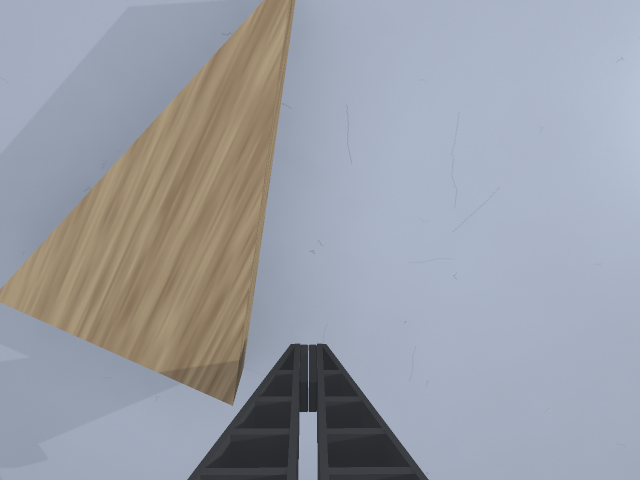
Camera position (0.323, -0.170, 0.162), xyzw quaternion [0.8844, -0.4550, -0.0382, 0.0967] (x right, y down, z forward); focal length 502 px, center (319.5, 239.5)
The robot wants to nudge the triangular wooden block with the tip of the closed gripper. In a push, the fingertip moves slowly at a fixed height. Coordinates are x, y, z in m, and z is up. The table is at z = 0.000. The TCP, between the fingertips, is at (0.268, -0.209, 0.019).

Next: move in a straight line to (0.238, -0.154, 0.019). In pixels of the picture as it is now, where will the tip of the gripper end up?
(103, 335)

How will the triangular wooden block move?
It slides, and turns clockwise by about 45° (seen from above).

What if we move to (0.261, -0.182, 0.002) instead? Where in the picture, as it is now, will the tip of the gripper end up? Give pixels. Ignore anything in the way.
(230, 309)

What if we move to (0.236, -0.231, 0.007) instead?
(306, 449)

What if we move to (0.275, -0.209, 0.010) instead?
(321, 330)
